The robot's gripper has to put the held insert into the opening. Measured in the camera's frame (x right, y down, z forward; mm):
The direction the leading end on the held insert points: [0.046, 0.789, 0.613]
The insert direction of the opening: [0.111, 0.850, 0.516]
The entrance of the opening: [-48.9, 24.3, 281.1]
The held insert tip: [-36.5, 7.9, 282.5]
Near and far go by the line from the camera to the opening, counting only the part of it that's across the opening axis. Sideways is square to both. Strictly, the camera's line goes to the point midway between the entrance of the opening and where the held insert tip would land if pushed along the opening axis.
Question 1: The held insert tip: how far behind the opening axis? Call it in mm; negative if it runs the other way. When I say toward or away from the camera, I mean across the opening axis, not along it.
5.9
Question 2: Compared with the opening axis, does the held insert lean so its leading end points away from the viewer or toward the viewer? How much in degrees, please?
away, 7.3°
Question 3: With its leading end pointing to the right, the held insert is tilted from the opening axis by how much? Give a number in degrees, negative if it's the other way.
-1.9
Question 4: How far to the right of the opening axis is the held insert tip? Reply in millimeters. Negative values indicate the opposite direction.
15.9
